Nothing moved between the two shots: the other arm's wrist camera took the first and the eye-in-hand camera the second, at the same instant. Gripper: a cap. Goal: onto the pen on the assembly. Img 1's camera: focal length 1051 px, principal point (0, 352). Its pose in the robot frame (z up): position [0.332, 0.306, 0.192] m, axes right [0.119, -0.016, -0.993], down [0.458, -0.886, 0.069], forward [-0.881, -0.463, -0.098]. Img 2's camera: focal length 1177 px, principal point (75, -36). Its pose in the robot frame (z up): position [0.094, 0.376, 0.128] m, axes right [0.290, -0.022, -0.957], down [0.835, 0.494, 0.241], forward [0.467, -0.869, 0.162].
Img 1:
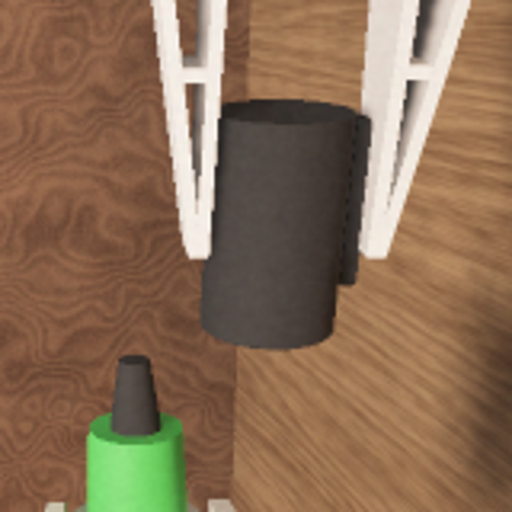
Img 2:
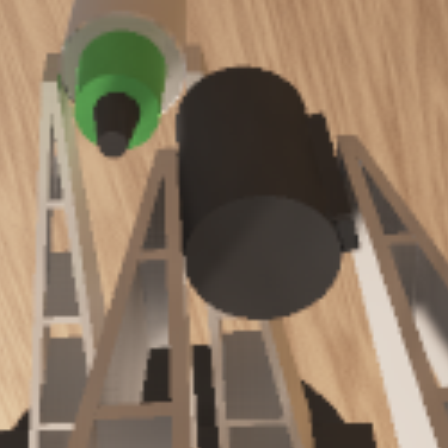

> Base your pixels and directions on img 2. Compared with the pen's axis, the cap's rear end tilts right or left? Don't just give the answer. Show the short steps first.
Leading end at (241, 121)
30 mm back along its center line: (261, 254)
If it were straight, that would be at (250, 238)
The difference has a component of 12.1 px right
At about 8.31 px/mm, that's 12.1 / 8.31 = 1.5 mm
Its rear end leans asin(1.5 / 30) = 3° that way, so its leading end points left
So: right
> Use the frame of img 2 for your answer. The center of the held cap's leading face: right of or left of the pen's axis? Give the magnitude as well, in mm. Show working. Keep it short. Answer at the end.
Leading end at (241, 121), pen at (112, 145)
Gap along the axis ≈ 3.0 mm
Pushed straight on, it lands at (240, 112)
Its miss has a component of 126.6 px right
Scale that way ≈ 6.74 px/mm
Offset = 126.6 / 6.74 = 18.8 mm
So: right, 18.8 mm
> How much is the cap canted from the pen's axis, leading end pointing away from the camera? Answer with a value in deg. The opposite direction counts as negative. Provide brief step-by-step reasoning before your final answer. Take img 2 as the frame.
If it were straight, the cap would be seen about 28° from end-on
It's seen about 33° from end-on
Its rear end leans 33 - 28 = 5° farther from the camera, so its leading end points closer to the camera
So: -5
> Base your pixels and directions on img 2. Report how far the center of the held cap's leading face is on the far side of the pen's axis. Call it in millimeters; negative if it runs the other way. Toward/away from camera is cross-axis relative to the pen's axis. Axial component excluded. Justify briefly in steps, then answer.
Img 2: leading end at (241, 121), pen at (112, 145)
Img 1: leading end at (265, 325), pen at (134, 359)
Let g be the gap along the axis, d the offset away from img 2's camera, and s the offset to the right in img 2
s ≈ 18.8 mm
In img 2 it looks -5.9 mm out along the axis: 0.49 g + 0.87 d - 0.09 s = -5.9
In img 1 it looks 4.6 mm out along the axis: 0.95 g - 0.32 d - 0.02 s = 4.6
Solving: g = 3.0 mm, d = -6.5 mm
So: -6.5
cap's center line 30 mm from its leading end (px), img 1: (282, 118)
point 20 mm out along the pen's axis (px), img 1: (131, 222)
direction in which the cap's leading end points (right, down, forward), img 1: [0.02, 0.92, 0.39]
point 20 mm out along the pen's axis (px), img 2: (103, 217)
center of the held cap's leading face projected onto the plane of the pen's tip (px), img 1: (265, 345)
